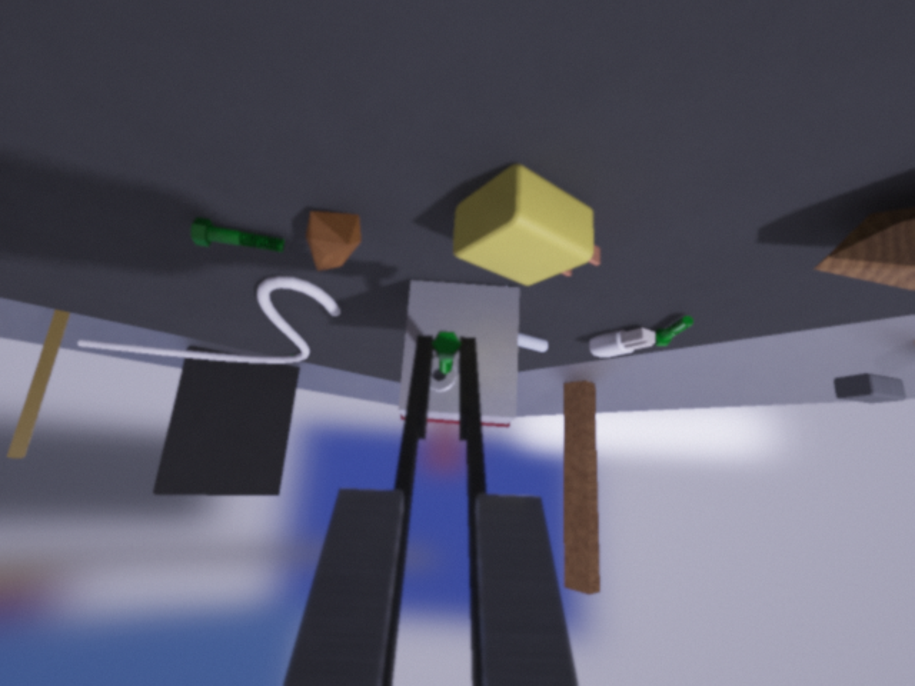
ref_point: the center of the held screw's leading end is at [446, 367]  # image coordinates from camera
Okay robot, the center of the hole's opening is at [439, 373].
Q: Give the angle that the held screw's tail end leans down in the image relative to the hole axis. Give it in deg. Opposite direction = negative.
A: -3
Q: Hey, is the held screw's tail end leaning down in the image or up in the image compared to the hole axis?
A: Up
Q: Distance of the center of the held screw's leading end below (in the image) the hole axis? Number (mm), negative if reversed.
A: -1
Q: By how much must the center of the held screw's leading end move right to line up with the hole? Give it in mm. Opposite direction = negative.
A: -3
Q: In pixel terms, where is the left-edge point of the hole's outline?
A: [431, 373]
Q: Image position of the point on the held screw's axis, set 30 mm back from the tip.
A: [446, 345]
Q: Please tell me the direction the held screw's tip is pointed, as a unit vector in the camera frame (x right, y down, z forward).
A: [0.00, 0.31, 0.95]
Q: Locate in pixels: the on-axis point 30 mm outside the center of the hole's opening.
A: [438, 358]
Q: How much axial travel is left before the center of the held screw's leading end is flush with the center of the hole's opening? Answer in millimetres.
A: Unclear from nearly end-on: roughly 0 to 18 mm. A look from the side would settle it.
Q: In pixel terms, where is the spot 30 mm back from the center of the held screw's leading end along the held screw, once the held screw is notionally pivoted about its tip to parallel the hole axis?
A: [446, 349]
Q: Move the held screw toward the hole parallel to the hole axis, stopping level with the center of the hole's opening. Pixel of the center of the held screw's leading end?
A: [445, 372]
